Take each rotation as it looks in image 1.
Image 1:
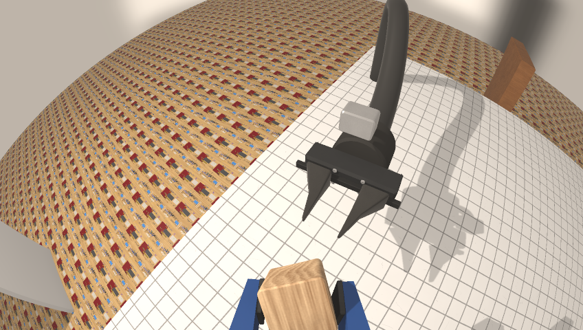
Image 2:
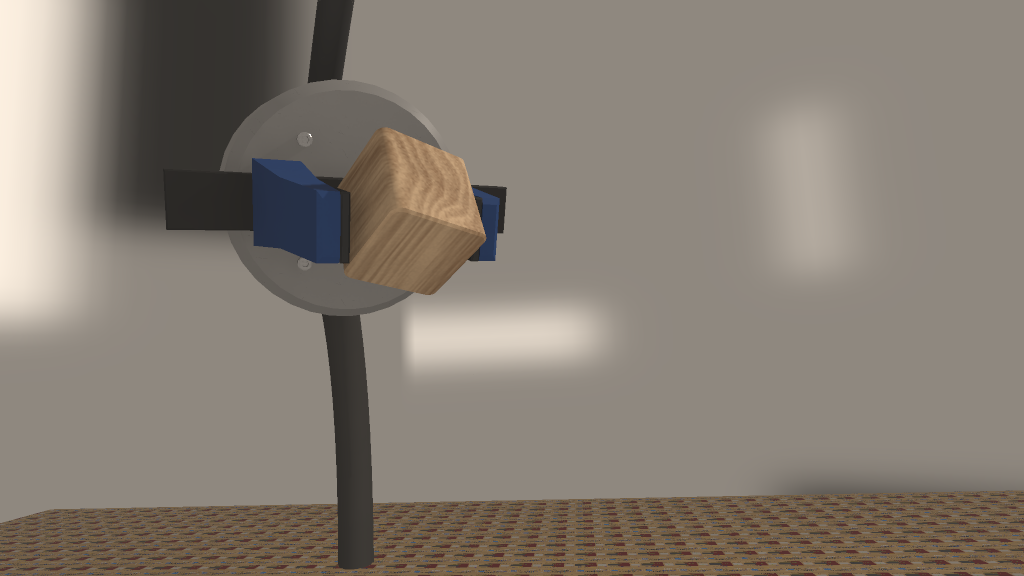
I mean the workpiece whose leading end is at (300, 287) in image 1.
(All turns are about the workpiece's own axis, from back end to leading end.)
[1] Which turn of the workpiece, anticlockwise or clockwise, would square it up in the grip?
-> clockwise

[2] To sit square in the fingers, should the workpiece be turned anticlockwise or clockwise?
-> clockwise
